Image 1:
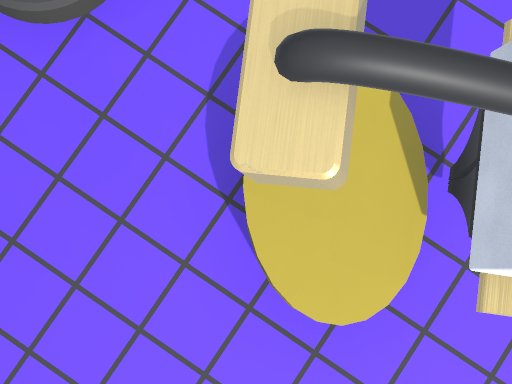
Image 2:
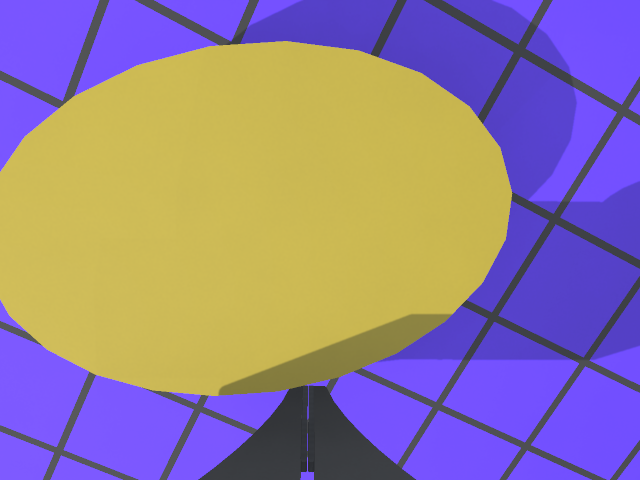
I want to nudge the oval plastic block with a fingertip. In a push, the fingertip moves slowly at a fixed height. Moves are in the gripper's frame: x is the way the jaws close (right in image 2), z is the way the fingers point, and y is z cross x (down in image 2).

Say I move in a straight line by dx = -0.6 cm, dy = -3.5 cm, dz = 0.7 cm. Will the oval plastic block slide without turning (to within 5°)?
Yes.
